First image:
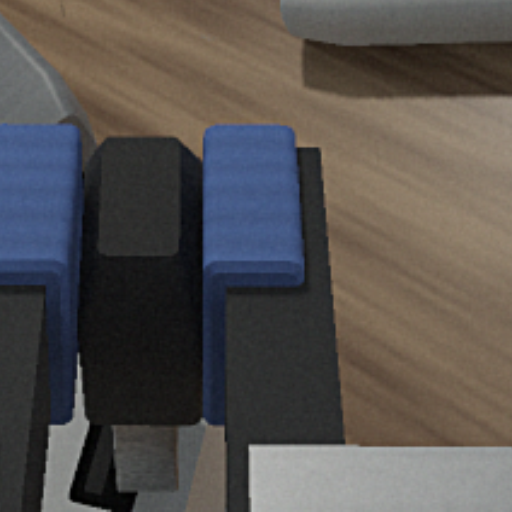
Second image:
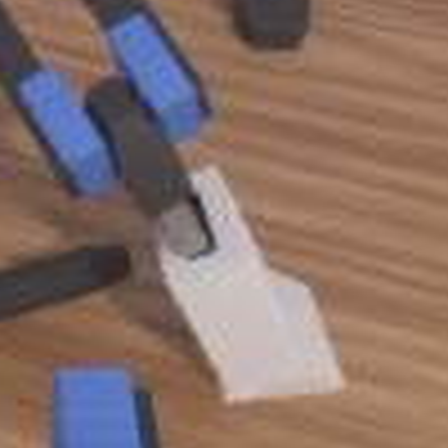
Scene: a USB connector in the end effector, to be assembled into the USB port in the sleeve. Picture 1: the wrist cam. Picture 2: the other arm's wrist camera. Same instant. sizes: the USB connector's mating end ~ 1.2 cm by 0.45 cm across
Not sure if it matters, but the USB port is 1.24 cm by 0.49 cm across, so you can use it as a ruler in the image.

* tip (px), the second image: [179, 229]

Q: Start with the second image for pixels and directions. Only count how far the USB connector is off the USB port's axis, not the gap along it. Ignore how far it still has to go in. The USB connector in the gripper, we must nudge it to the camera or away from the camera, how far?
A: Away from the camera, 0.6 mm.

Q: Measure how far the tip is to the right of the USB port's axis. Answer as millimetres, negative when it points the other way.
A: -2.1

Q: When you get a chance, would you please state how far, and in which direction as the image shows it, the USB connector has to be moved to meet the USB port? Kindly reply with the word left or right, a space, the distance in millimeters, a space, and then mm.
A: right 2.1 mm
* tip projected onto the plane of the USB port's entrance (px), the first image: [149, 425]
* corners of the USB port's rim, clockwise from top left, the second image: [169, 202], [199, 190], [218, 250], [187, 262]
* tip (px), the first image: [149, 416]

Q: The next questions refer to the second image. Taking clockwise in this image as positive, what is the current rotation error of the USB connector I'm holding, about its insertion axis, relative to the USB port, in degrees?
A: -13.4°

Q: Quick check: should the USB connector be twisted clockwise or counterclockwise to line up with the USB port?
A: clockwise
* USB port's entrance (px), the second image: [193, 225]
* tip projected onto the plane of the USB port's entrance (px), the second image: [182, 235]
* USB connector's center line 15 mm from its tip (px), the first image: [145, 313]
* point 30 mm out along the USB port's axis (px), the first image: [106, 211]
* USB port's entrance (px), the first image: [120, 431]
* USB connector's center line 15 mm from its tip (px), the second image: [146, 167]
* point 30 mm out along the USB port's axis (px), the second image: [126, 97]
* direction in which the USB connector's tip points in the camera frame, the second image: [0.42, 0.64, 0.64]

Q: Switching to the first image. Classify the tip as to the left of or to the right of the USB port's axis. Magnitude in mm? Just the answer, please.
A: right, 2.2 mm

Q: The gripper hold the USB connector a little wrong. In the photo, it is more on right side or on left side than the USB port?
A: Right side
